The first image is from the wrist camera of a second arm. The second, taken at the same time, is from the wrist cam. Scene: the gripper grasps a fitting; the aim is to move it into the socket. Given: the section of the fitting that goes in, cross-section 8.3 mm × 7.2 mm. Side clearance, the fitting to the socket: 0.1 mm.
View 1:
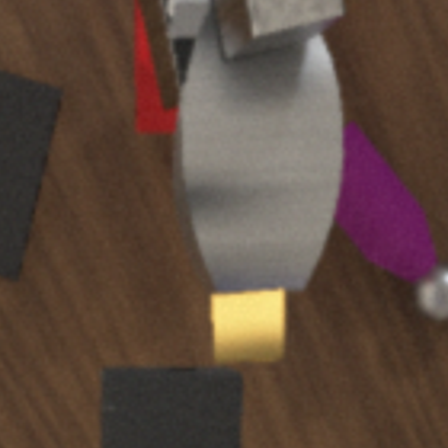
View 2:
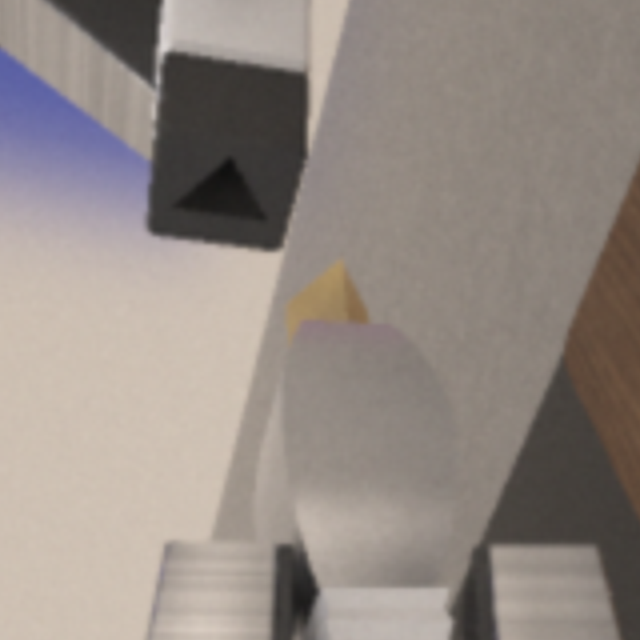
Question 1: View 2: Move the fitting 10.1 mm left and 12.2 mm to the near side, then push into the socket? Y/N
No. Swing the fitting's back end 4.7° left and 2.5° to the far side, pivoting on its tip. Then make that move, and guide it straight in.
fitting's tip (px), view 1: [256, 361]
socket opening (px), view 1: [169, 368]
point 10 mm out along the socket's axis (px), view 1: [171, 266]
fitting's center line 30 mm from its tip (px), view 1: [250, 77]
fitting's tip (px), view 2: [331, 290]
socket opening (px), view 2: [223, 196]
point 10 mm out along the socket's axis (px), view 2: [219, 292]
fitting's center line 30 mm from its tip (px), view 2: [357, 568]
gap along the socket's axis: 0.4 mm
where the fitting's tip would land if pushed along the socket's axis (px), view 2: [331, 286]
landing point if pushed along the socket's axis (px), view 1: [256, 364]

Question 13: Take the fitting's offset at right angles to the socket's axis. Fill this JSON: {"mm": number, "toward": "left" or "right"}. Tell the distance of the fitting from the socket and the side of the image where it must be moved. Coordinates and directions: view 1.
{"mm": 9.4, "toward": "left"}

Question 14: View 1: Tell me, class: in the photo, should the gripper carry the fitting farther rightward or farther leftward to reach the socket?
It should carry it farther leftward.
